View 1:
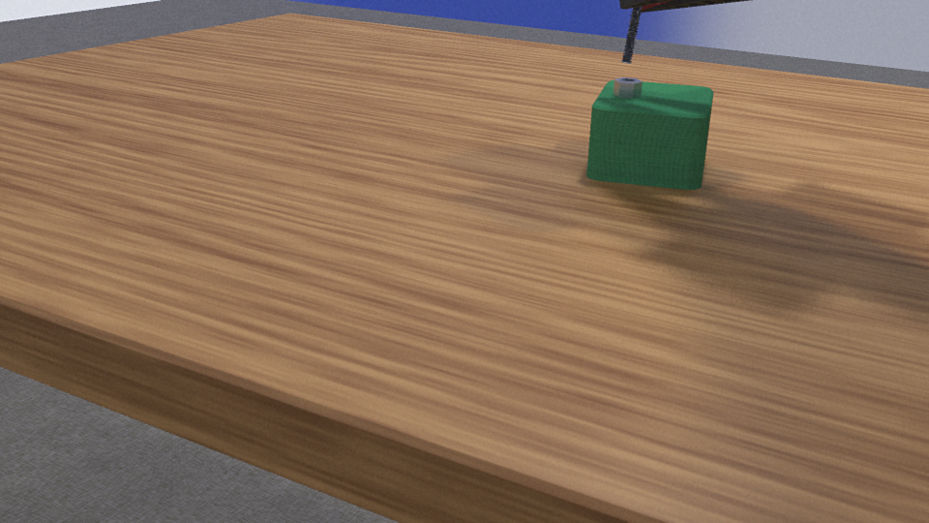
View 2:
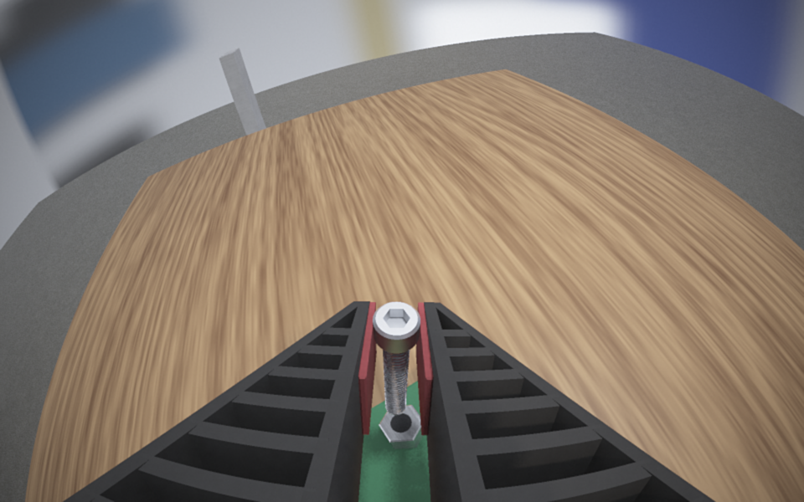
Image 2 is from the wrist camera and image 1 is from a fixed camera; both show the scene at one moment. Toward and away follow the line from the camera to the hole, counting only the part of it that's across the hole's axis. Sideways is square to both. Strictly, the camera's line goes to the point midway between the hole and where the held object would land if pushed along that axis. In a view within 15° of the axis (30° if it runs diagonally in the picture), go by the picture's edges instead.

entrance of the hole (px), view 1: (628, 80)
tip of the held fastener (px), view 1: (626, 63)
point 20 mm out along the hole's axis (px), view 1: (632, 39)
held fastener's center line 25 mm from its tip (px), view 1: (636, 11)
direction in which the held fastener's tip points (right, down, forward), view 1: [-0.16, 0.95, 0.27]
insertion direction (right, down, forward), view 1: [-0.03, 0.92, 0.38]
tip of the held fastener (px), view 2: (395, 406)
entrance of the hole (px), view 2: (401, 422)
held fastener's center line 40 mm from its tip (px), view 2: (396, 325)
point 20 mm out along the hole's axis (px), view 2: (388, 395)
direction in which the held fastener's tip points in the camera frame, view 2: [-0.02, 0.75, 0.67]
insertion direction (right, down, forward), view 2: [0.16, 0.74, 0.66]
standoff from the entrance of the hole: 8.0 mm
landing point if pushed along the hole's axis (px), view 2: (400, 416)
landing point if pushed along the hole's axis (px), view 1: (624, 79)
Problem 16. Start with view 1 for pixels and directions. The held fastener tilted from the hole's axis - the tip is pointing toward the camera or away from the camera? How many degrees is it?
toward, 8°
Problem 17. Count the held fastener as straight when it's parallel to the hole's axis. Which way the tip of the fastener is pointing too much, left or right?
It points too much to the left.
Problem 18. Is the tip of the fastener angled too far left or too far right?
Too far left
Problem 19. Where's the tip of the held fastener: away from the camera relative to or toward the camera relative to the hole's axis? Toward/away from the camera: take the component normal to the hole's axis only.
away
